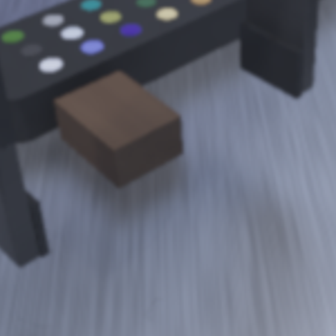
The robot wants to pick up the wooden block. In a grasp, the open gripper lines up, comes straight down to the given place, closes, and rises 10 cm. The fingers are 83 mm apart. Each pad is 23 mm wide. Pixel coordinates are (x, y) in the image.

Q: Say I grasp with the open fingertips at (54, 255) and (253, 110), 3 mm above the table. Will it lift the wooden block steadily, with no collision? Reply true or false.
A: true
